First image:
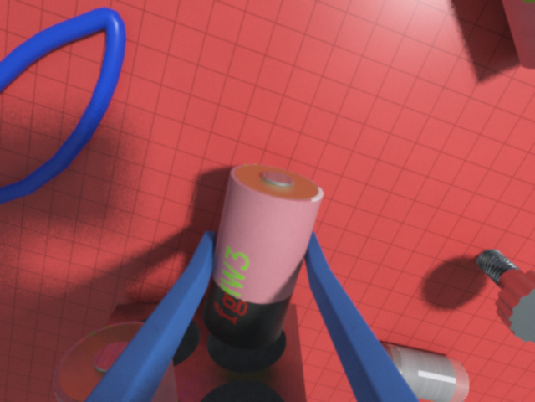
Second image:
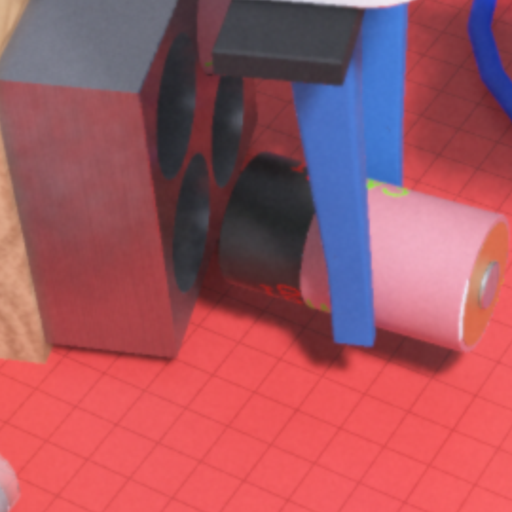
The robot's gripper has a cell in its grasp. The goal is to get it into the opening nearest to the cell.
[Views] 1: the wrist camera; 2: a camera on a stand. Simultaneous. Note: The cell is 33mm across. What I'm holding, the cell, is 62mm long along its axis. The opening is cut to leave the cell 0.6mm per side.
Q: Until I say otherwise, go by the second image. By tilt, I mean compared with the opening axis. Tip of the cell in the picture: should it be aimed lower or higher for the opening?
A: lower

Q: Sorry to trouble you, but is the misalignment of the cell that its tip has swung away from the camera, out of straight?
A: Yes

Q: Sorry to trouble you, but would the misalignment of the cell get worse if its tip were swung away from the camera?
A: Yes

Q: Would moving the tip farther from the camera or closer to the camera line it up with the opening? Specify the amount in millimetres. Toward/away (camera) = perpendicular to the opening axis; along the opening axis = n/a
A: farther, 1.2 mm

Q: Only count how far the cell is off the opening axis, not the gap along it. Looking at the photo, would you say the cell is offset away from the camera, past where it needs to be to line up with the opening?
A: No
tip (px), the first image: (242, 318)
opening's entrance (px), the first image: (246, 339)
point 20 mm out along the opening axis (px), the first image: (245, 301)
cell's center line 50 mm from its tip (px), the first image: (270, 208)
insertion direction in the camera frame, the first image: [0.00, 0.93, 0.37]
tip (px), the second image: (248, 216)
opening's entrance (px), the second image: (191, 222)
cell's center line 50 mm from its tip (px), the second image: (441, 271)
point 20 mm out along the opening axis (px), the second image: (272, 231)
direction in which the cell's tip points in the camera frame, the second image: [-0.92, -0.24, 0.31]
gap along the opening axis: 14.1 mm
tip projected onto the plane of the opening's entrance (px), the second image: (191, 210)
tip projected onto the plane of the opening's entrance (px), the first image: (243, 344)
